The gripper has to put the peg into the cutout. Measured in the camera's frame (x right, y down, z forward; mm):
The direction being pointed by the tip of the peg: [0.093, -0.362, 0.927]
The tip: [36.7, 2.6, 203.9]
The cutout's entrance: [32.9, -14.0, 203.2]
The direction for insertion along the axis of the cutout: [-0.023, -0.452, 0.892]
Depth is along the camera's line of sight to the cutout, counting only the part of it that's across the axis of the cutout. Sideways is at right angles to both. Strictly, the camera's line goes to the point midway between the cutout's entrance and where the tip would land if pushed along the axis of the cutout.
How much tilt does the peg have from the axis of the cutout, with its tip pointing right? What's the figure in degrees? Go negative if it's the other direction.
4
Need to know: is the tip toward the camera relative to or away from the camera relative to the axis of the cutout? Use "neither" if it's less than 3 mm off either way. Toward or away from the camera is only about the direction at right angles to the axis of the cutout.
Away
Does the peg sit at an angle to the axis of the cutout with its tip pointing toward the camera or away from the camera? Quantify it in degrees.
Away, 8°
